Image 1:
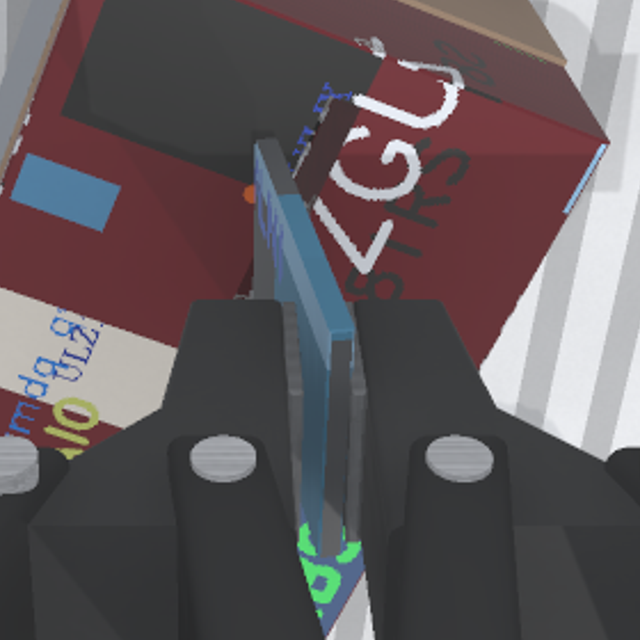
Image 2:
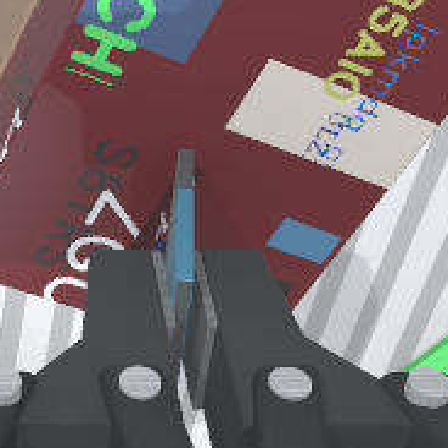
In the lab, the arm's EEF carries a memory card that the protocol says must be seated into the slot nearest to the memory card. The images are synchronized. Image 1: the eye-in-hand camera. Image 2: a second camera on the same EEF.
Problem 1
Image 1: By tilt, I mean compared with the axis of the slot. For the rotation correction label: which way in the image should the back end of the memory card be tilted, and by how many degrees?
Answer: Left, 9.1°

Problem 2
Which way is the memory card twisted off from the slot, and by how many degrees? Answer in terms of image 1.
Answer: Counterclockwise, 22.2°

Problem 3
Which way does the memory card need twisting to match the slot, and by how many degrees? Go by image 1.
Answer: Clockwise, 22.2°

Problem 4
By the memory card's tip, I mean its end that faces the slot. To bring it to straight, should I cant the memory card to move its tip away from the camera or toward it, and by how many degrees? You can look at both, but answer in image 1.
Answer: Tip away from the camera, 4.9°

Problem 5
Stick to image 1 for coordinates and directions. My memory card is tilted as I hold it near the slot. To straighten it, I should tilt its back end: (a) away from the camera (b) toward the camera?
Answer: b

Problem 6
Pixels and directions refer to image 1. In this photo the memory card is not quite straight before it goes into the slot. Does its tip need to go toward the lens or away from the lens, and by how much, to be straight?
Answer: Away from the lens, 4.9°

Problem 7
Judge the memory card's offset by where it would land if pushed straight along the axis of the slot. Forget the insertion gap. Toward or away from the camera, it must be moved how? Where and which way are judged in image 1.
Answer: Toward the camera

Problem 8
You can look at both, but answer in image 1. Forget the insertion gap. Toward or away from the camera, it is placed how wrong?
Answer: Too far away from the camera

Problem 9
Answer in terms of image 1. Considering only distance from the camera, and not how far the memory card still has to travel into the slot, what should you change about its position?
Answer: Move it closer to the camera

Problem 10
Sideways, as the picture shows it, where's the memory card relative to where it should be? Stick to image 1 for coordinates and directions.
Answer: Too far left

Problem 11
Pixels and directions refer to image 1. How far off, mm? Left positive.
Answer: 3.4 mm

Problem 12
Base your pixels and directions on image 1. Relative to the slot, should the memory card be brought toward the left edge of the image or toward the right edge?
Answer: It should be brought toward the right edge.
